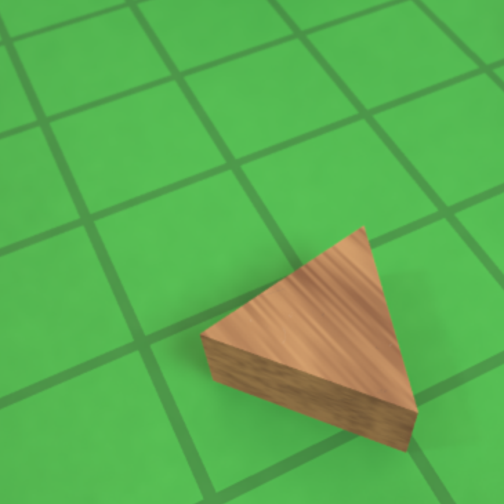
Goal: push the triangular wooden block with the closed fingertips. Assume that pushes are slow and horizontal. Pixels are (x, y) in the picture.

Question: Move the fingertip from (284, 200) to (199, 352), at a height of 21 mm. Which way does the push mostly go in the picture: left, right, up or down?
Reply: down

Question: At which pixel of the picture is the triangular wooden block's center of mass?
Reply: (325, 344)

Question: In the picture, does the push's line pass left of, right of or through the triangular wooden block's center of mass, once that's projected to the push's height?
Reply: Left of it

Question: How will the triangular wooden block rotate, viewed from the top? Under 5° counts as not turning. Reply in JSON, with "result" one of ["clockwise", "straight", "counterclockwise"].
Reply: {"result": "counterclockwise"}
